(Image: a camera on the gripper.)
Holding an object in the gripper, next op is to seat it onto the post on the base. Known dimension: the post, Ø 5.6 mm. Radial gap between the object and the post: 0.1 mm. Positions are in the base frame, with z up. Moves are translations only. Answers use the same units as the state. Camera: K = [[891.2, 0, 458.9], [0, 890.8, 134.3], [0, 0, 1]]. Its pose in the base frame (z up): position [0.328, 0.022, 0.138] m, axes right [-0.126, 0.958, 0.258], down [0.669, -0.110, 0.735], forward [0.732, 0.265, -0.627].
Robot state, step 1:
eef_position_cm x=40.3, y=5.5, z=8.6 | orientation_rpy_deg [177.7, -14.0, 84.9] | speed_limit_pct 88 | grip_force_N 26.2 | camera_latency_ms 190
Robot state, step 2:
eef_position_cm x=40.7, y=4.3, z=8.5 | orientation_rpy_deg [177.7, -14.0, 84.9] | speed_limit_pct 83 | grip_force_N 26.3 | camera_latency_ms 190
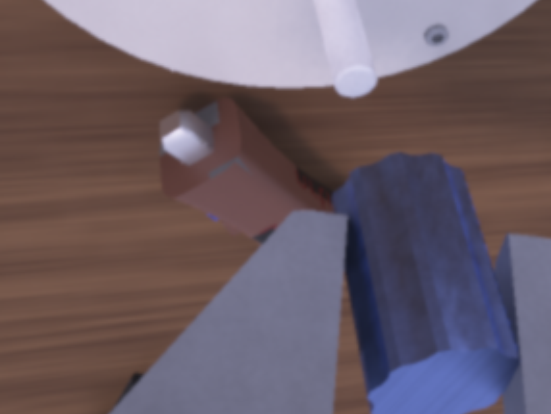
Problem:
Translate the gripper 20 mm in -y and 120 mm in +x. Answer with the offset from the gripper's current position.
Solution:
x=12.0, y=-2.0, z=0.0
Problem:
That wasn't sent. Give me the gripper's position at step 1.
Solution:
x=40.3, y=5.5, z=8.6
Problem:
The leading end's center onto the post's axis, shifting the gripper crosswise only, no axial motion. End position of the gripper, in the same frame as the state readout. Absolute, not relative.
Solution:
x=41.0, y=4.2, z=8.5
